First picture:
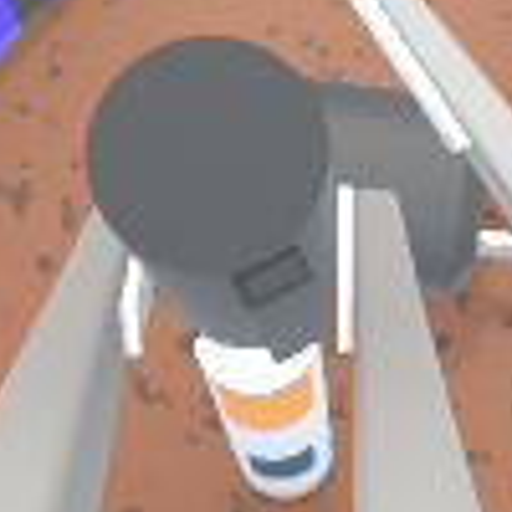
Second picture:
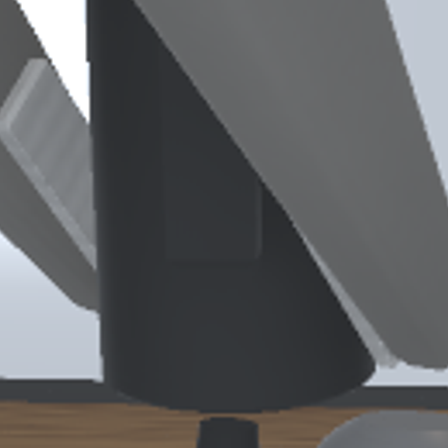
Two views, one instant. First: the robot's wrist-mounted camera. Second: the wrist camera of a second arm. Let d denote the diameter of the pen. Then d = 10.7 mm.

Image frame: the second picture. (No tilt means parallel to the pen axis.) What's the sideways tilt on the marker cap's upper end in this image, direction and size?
Left, 4°
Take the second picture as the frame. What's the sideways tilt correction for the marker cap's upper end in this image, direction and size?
Right, 4°
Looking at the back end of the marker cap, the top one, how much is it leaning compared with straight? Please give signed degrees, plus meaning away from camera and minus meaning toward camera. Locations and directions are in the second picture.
-7°
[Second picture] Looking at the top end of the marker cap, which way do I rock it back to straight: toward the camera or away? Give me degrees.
Away from the camera, 7°
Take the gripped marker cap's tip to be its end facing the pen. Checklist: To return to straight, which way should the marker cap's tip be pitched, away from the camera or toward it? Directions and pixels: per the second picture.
The tip should be pitched 7° toward the camera.
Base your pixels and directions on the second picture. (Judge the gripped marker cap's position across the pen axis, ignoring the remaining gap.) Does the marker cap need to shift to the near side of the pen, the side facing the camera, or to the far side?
far
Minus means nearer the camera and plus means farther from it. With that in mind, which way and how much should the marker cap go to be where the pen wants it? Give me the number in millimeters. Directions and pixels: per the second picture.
+2.0 mm
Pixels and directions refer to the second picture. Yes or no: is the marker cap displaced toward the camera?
Yes
